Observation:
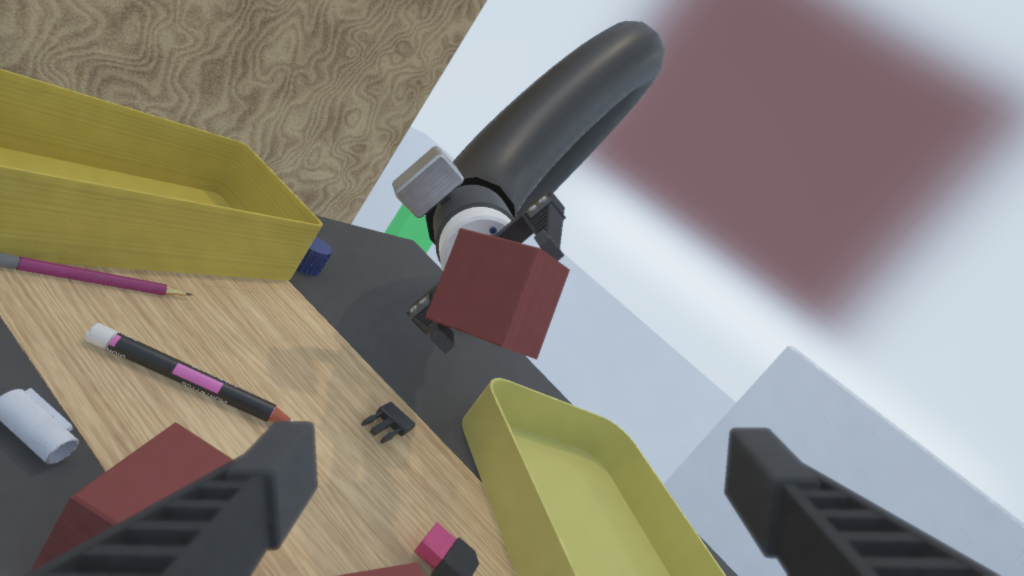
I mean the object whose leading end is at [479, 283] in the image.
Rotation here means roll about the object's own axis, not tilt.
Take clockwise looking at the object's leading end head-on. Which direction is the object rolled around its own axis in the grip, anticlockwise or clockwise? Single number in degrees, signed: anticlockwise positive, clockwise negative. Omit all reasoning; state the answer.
32

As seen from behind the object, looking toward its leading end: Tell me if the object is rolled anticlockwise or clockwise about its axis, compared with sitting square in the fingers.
clockwise

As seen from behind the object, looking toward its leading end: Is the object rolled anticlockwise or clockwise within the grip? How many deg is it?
clockwise, 32°

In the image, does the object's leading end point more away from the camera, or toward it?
toward

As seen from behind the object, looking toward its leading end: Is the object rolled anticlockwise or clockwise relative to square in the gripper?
clockwise
